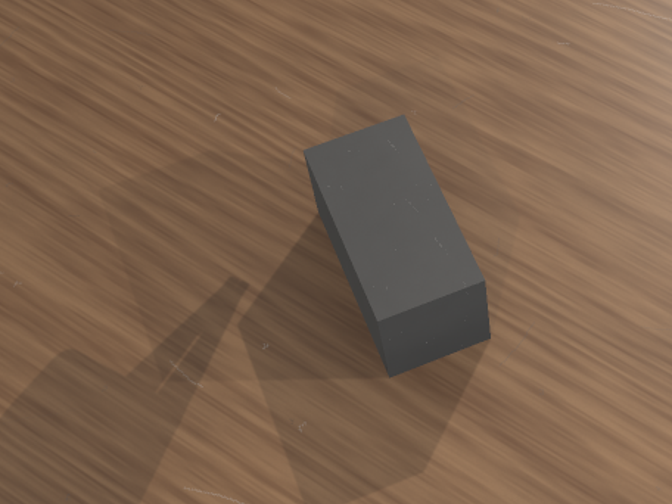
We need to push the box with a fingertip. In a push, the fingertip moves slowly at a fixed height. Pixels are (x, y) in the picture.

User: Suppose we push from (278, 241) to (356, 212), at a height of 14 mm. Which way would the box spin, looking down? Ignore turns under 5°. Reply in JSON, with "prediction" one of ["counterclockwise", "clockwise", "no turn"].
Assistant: {"prediction": "clockwise"}
